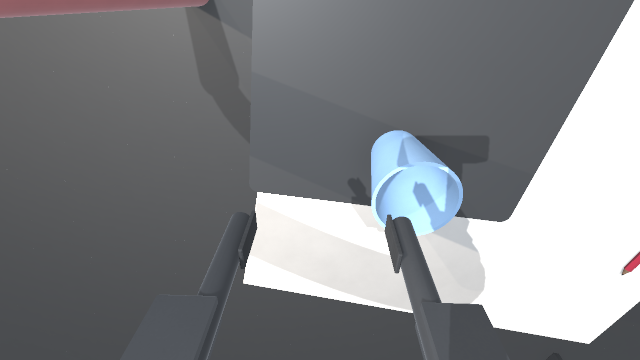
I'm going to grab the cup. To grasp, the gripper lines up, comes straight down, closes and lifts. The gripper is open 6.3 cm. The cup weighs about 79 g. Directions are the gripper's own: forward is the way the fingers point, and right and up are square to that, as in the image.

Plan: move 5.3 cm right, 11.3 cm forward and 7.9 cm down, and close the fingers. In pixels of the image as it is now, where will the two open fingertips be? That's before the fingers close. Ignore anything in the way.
(344, 213) and (411, 215)

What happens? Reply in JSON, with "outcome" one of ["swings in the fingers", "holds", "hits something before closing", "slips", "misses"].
{"outcome": "misses"}
